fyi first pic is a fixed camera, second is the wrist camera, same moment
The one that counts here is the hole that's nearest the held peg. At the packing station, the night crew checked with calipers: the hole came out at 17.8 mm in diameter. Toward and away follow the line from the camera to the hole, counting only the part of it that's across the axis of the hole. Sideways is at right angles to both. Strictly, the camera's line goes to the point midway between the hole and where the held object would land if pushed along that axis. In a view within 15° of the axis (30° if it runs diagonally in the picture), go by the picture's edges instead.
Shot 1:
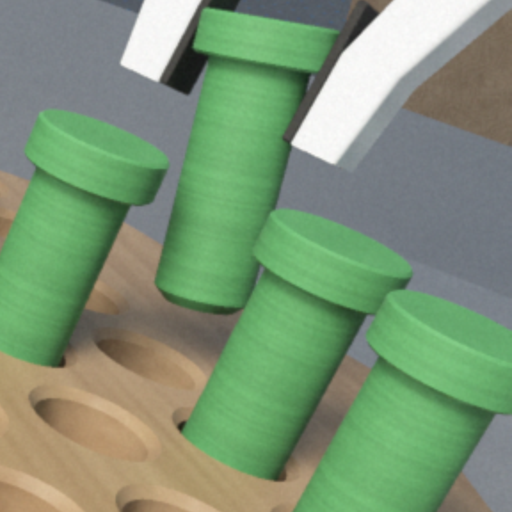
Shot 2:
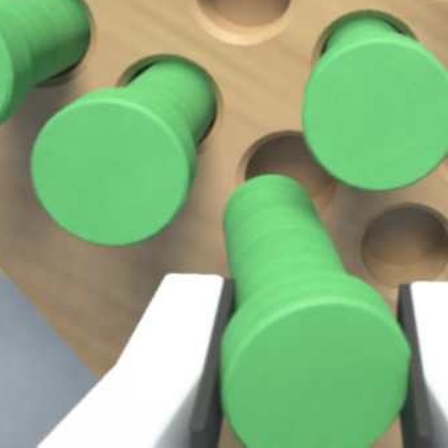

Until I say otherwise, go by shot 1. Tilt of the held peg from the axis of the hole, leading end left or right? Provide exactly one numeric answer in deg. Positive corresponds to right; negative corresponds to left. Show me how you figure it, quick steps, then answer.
Leading end at [198, 304]
30 mm back along its center line: [244, 126]
If it were straight, that would be at [280, 139]
The difference has a component of 38.0 px left
At about 6.5 px/mm, that's 38.0 / 6.5 = 5.8 mm
Its tail end leans asin(5.8 / 30) = 11° that way, so its leading end points right
Answer: 11
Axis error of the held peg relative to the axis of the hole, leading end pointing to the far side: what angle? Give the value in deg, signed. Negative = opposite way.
-4
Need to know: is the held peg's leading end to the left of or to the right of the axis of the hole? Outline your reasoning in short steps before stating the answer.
Leading end at [198, 304], hole at [149, 357]
Gap along the axis ≈ 12.1 mm
Pushed straight in, it lands at [168, 366]
Its miss has a component of 21.0 px right
Scale that way ≈ 6.1 px/mm
Offset = 21.0 / 6.1 = 3.4 mm
Answer: Right
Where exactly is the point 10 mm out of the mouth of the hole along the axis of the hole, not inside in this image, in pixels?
[173, 306]
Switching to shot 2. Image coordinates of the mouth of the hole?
[290, 182]
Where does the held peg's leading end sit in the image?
[267, 213]
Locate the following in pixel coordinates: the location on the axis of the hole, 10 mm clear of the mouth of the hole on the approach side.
[287, 203]
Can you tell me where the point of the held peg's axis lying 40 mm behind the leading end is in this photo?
[309, 349]
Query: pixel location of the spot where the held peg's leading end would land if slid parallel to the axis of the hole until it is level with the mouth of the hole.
[273, 188]
